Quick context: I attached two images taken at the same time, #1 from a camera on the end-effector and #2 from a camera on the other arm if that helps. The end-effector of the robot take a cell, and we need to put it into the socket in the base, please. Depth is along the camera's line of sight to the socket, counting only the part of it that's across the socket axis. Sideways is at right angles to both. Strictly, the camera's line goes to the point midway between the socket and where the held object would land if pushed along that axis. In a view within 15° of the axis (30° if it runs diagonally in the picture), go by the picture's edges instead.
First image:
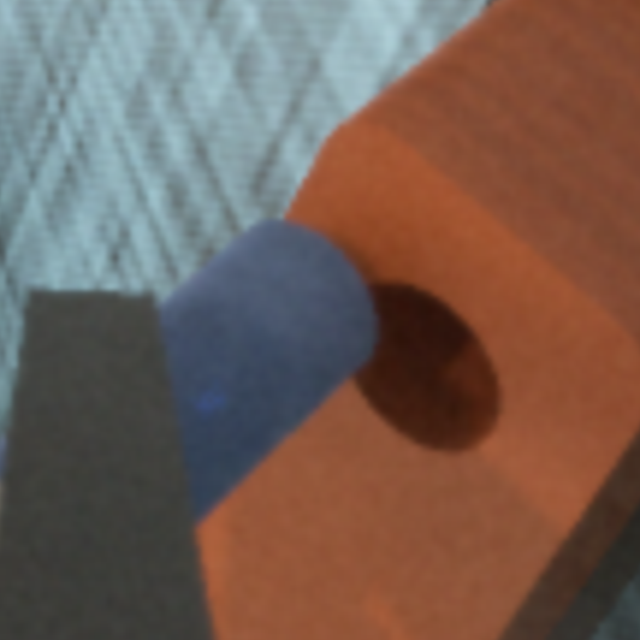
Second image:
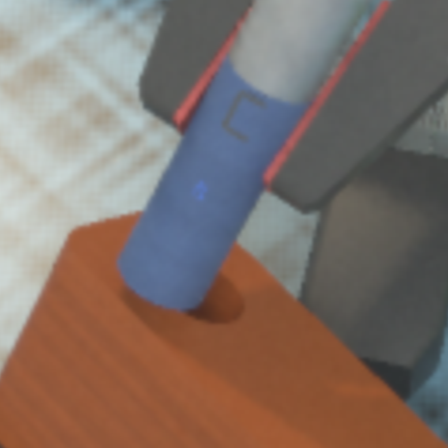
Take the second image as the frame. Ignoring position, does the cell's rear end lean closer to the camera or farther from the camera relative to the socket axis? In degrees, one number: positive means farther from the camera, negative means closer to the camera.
1
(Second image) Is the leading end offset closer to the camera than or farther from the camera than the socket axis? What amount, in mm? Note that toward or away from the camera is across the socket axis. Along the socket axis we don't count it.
closer, 6.1 mm
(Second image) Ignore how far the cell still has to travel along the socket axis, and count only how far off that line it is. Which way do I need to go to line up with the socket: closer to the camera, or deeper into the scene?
Deeper into the scene.
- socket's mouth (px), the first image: (418, 366)
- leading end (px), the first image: (306, 294)
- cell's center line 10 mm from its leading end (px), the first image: (213, 378)
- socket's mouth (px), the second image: (198, 290)
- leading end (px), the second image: (159, 280)
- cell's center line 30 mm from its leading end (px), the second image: (275, 68)
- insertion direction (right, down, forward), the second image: [-0.41, 0.73, 0.54]
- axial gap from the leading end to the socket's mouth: 2.6 mm
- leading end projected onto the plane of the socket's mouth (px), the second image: (150, 297)
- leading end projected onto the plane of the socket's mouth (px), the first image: (329, 274)
